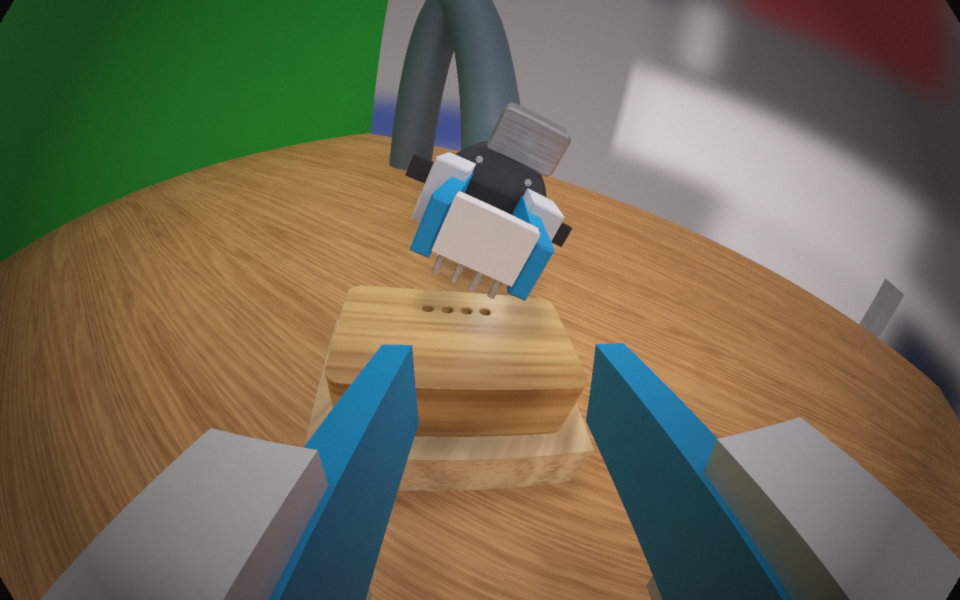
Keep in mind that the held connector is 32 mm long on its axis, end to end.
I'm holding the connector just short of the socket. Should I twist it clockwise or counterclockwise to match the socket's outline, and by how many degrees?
Counterclockwise, 13 degrees.
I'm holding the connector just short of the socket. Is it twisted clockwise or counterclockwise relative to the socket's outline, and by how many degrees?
Clockwise, 13 degrees.
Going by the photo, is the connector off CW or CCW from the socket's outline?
It's off 13° CW.
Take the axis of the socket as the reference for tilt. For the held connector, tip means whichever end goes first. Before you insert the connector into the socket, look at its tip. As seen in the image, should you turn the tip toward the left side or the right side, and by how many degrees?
The right side, 15 degrees
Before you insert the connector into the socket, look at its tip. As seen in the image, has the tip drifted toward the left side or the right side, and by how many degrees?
The left side, 15 degrees
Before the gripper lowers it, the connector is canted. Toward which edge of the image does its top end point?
Right
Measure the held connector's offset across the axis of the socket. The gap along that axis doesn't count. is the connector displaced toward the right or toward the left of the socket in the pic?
toward the right
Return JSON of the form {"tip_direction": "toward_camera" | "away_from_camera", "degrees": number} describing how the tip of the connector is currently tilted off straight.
{"tip_direction": "toward_camera", "degrees": 6}
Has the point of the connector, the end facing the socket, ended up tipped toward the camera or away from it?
Toward the camera
